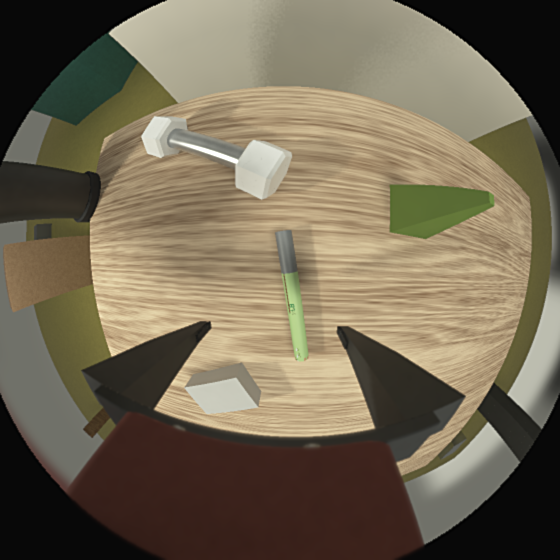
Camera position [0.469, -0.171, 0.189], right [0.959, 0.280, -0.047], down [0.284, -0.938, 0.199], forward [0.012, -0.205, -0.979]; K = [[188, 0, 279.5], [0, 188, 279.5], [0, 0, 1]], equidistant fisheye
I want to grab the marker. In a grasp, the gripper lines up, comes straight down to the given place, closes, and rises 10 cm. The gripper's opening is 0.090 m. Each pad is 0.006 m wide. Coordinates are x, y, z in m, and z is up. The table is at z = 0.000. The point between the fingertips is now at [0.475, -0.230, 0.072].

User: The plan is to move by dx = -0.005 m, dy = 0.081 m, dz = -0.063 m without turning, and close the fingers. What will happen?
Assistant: The fingers miss it, and close on air.

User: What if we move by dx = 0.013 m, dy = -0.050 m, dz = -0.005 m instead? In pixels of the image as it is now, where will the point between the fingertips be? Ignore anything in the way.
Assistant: [272, 379]

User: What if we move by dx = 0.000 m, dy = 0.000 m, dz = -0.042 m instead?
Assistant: [276, 308]

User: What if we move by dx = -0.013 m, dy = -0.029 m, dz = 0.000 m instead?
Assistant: [245, 355]

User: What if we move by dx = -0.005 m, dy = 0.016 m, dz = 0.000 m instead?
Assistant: [271, 305]

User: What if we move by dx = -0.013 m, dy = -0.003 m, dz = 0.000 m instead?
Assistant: [253, 327]

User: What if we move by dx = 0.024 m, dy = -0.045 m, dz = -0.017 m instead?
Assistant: [287, 369]

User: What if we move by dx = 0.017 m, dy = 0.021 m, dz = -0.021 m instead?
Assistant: [304, 298]

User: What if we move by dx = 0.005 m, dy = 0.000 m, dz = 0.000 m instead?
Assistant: [280, 330]
